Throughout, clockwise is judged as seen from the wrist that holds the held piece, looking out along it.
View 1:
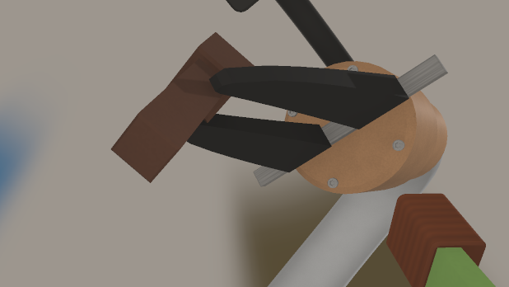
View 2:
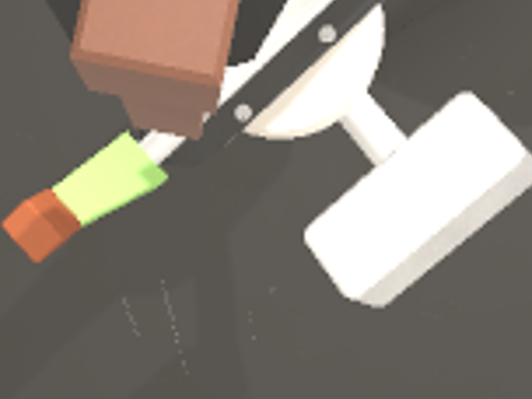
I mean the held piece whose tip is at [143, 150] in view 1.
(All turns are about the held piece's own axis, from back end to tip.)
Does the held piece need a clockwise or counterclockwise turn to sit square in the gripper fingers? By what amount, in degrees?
Counterclockwise, 11°
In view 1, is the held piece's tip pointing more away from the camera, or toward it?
Toward
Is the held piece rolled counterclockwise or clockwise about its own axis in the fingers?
Clockwise
